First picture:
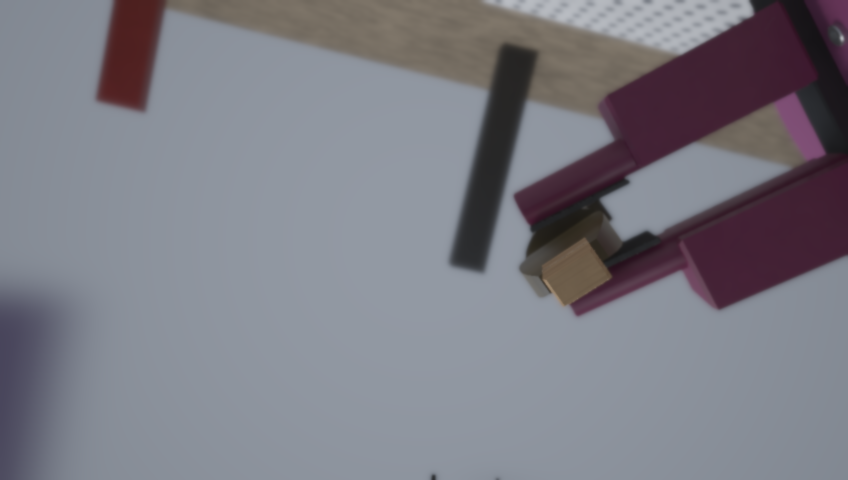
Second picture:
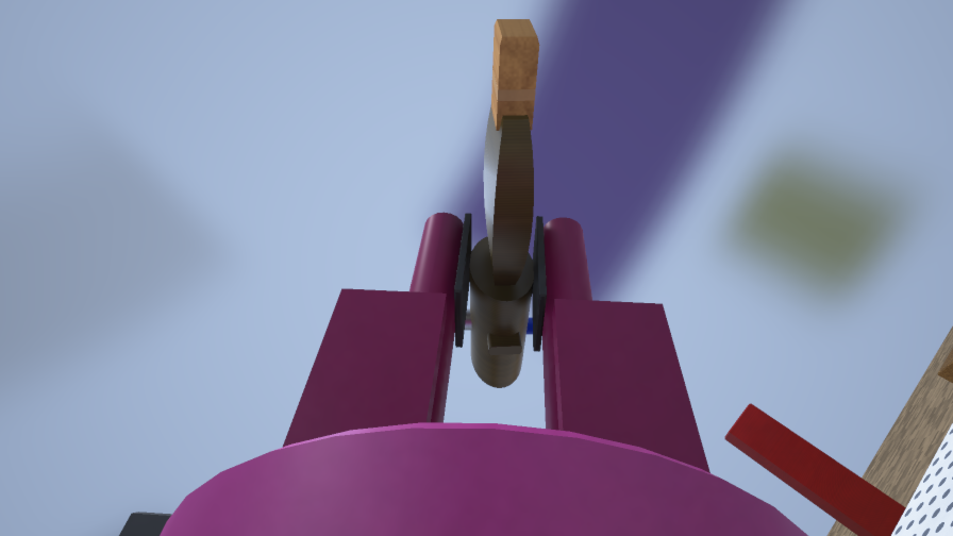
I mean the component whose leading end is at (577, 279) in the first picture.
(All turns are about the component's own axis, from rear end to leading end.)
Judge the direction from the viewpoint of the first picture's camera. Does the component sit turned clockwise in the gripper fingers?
No
